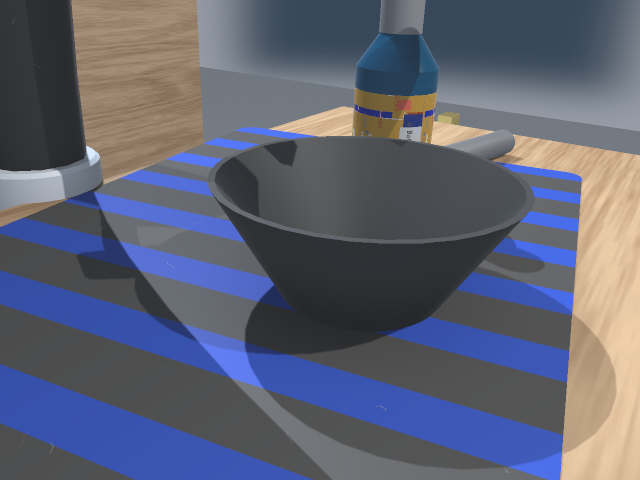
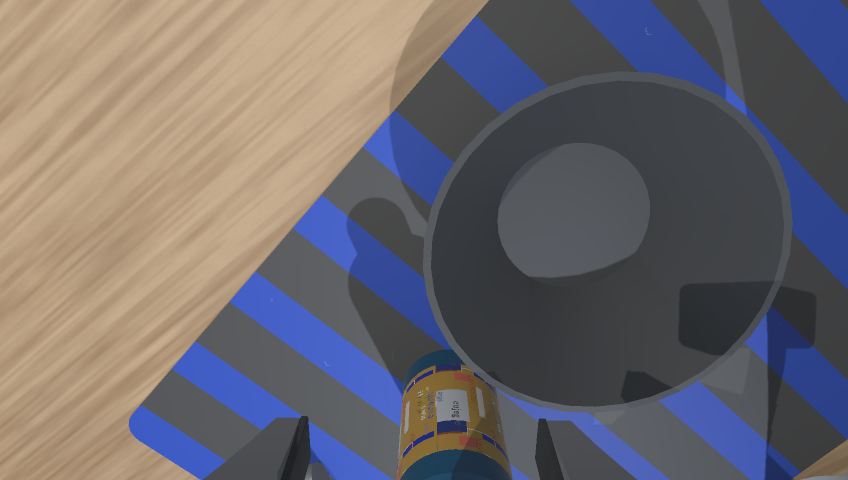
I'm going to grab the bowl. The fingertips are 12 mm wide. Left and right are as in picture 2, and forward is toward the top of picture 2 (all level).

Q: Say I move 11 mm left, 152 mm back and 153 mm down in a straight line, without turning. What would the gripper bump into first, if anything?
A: The bottle
